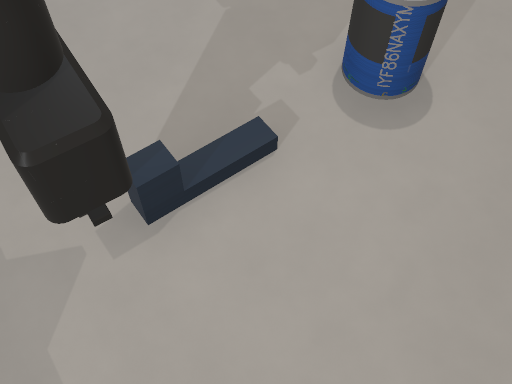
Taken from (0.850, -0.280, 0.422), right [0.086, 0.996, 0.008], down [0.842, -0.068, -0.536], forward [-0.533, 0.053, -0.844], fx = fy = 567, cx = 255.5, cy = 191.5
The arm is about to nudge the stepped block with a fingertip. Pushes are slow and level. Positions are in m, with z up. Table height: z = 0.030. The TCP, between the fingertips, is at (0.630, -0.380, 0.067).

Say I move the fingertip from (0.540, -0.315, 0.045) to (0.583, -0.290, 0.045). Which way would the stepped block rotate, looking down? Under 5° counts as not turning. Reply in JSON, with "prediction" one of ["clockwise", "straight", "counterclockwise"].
{"prediction": "clockwise"}
